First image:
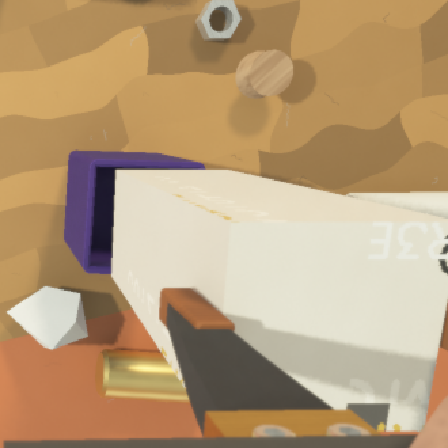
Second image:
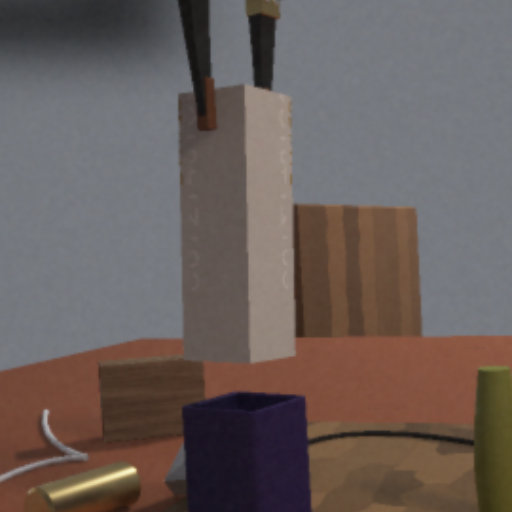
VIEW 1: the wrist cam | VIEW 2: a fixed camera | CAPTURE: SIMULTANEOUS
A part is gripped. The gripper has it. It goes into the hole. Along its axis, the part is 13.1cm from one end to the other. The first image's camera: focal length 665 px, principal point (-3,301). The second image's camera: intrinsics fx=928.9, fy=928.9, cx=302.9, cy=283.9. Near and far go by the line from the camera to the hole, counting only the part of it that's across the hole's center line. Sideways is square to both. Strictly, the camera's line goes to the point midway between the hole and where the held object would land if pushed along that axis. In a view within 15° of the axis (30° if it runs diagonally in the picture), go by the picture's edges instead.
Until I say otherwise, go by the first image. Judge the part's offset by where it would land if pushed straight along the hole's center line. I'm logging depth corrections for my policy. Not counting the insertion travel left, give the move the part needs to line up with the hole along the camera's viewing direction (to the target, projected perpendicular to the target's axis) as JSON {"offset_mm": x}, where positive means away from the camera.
{"offset_mm": -2.2}
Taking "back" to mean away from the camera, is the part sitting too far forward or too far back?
too far back
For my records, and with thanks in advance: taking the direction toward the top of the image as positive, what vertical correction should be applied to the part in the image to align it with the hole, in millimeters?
-3.2 mm
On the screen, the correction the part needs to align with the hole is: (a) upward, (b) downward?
(b) downward
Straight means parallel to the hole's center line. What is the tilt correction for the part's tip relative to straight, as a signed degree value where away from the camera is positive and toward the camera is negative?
-3°
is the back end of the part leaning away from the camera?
no
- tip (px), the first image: (167,223)
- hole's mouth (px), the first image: (143,219)
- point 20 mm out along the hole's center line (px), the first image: (156,227)
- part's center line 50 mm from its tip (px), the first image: (205,248)
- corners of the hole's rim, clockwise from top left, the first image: (97,166), (198,169), (187,269), (90,266)
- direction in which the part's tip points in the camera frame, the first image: [0.02, -0.26, 0.97]
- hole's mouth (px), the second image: (244,401)
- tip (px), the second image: (240,358)
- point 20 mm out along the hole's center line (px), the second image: (242,361)
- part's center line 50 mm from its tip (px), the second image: (238,257)
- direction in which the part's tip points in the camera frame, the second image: [0.02, 1.00, 0.02]
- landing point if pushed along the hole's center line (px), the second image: (242,402)
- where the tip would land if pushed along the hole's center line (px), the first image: (152,215)
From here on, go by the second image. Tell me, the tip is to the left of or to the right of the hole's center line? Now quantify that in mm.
left, 0.8 mm
